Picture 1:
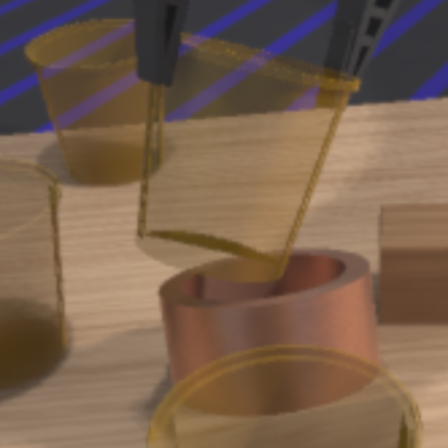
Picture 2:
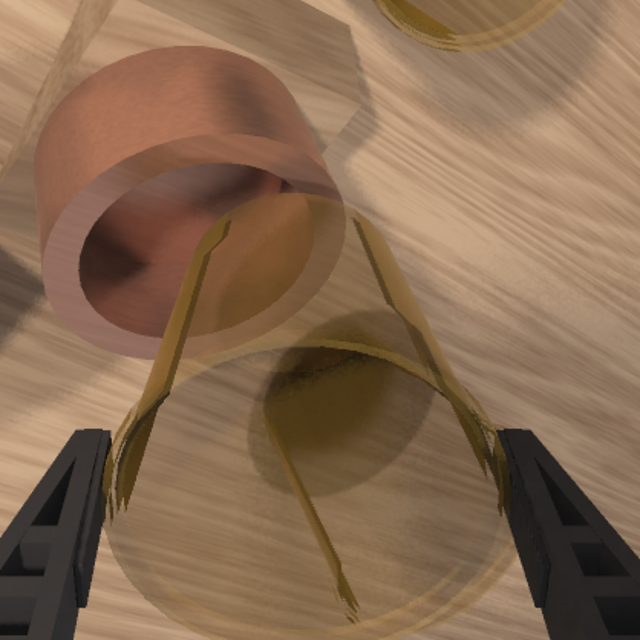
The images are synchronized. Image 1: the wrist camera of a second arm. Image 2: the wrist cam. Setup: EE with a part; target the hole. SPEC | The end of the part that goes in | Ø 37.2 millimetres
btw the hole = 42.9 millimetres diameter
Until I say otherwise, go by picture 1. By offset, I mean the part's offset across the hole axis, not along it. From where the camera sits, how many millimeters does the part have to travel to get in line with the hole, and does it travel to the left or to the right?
12.9 mm, to the right

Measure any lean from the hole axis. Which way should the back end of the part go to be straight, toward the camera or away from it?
Away from the camera, by 2°.

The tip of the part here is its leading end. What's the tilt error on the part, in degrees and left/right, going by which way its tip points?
20° left

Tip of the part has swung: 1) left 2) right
1

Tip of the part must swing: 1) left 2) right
2

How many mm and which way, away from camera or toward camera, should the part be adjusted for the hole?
7.4 mm away from the camera.
